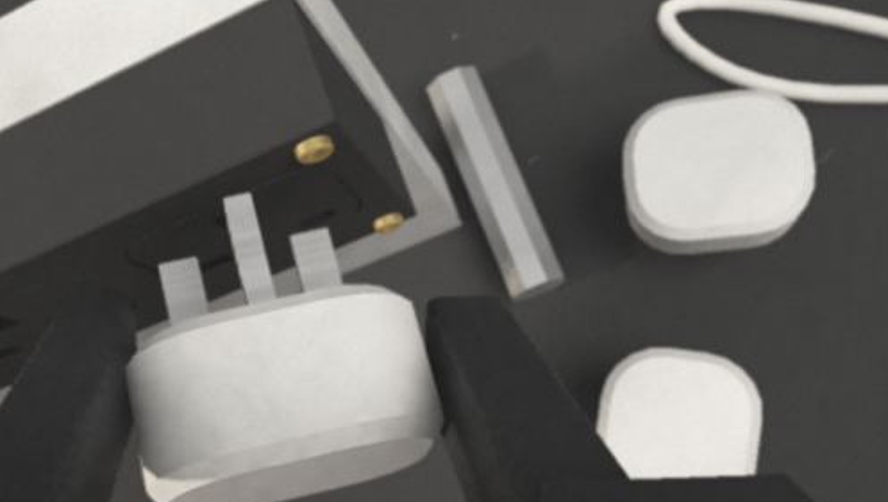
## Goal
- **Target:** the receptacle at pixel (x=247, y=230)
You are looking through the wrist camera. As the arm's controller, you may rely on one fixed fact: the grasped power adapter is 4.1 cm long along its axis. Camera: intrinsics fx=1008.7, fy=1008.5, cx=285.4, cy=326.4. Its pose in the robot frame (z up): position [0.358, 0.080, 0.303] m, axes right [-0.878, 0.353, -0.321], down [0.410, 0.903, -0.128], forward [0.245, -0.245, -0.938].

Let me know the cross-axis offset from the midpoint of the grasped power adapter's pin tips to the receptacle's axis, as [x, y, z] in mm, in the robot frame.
[5.8, -0.3, -23.9]
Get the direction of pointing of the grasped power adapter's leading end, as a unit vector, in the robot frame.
[-0.10, -0.99, -0.09]
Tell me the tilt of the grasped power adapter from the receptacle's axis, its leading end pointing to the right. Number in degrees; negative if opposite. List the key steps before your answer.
Leading end at [240, 224]
30 mm back along its center line: [283, 406]
If it were straight, that would be at [299, 405]
The difference has a component of 14.9 px to the left
At about 6.72 px/mm, that's 14.9 / 6.72 = 2.2 mm
Its rear end leans asin(2.2 / 30) = 4° that way, so its leading end points to the right
So: 4
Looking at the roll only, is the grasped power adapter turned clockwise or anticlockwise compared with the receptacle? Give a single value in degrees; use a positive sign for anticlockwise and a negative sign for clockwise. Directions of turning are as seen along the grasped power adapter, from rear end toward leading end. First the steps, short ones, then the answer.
Across its leading end, its midline runs from [151, 244] to [327, 205]
Matched to the receptacle, that would run from [161, 255] to [323, 193]
So it's rolled about 20° clockwise
So: -20
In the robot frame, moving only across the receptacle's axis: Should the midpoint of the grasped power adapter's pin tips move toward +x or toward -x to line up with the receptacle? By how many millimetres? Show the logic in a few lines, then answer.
Move to the right ≈ 0.9 mm, along [-0.96, 0.05, -0.27]
Move away from the viewer ≈ 24.6 mm, along [0.27, -0.01, -0.96]
x: 0.9 × -0.96 + 24.6 × 0.27 = 5.8 mm
So: +x, 5.8 mm
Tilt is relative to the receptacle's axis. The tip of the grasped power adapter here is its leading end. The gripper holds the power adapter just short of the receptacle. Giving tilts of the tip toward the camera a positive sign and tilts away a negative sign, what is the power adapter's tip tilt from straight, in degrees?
-4°
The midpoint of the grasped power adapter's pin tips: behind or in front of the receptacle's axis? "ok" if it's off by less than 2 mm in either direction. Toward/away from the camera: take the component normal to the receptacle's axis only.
In front
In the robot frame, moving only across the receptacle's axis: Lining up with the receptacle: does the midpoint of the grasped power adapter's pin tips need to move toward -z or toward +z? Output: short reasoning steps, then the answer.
Move to the right ≈ 0.9 mm, along [-0.96, 0.05, -0.27]
Move away from the viewer ≈ 24.6 mm, along [0.27, -0.01, -0.96]
z: 0.9 × -0.27 + 24.6 × -0.96 = -23.9 mm
So: -z
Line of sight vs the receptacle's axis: 71°
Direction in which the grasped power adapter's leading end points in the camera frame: [-0.23, -0.92, 0.31]
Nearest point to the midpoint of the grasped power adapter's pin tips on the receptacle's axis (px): [259, 267]
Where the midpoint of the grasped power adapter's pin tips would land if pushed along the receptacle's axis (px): [226, 183]
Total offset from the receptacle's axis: 24.6 mm
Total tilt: 6°
